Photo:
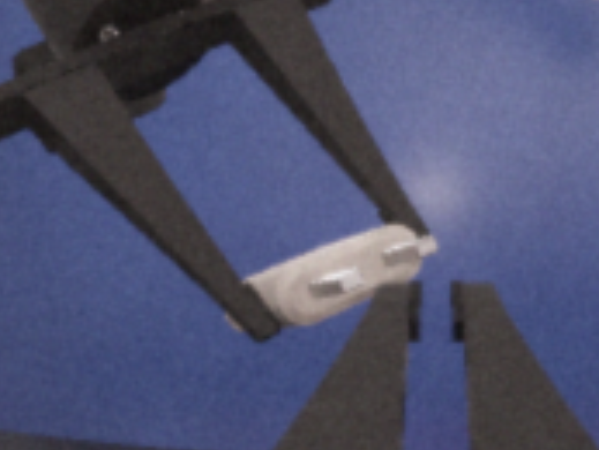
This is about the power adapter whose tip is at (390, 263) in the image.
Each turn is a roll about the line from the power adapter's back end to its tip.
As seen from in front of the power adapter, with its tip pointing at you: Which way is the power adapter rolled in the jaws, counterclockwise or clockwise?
clockwise

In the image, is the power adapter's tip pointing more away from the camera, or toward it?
toward

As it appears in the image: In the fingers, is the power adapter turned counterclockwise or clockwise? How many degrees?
clockwise, 7°
